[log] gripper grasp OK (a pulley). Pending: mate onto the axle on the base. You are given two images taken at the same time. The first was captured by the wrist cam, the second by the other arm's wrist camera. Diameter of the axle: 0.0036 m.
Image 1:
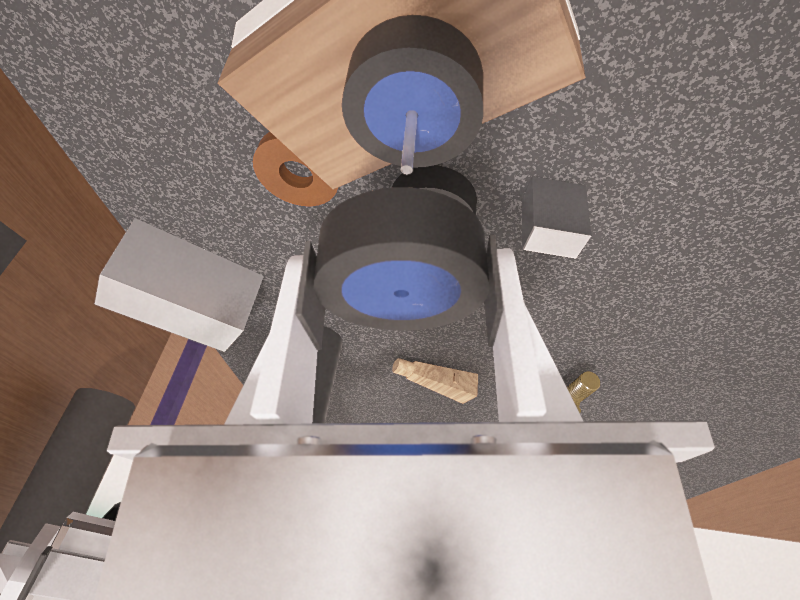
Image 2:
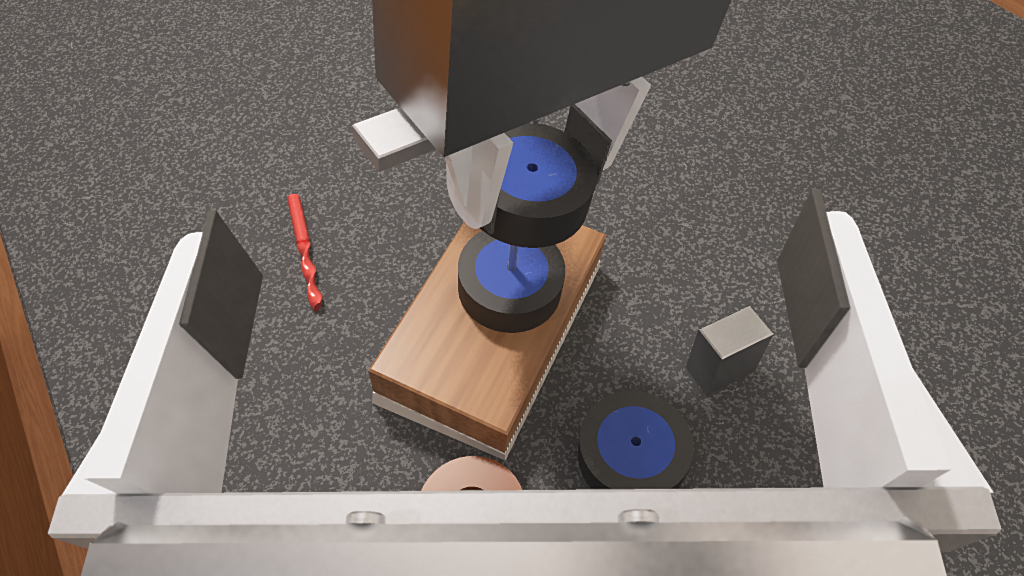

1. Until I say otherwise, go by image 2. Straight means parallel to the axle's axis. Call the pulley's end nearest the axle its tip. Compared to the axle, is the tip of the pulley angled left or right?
Left.

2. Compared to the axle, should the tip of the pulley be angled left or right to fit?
Right.

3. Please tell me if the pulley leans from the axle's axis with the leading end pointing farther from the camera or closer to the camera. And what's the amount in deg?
Closer, 3°

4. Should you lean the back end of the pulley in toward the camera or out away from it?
toward

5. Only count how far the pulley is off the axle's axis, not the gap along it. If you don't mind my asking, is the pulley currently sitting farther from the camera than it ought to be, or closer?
closer

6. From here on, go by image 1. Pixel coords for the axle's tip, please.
[406, 171]

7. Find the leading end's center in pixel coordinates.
[401, 241]

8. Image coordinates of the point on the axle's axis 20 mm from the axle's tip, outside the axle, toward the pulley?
[400, 225]

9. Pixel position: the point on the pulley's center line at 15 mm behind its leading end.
[401, 288]

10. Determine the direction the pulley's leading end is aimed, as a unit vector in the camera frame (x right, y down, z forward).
[0.01, -0.88, 0.48]

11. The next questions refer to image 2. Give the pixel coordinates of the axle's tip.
[515, 232]

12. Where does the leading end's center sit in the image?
[525, 200]

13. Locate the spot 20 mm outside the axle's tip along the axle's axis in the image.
[519, 199]

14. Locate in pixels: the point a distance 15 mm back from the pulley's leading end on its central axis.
[531, 170]

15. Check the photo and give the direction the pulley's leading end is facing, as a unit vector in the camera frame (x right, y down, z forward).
[-0.11, 0.56, 0.82]

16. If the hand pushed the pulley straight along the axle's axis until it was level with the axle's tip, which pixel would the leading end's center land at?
[521, 238]

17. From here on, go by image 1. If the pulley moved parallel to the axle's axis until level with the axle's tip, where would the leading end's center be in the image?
[407, 180]
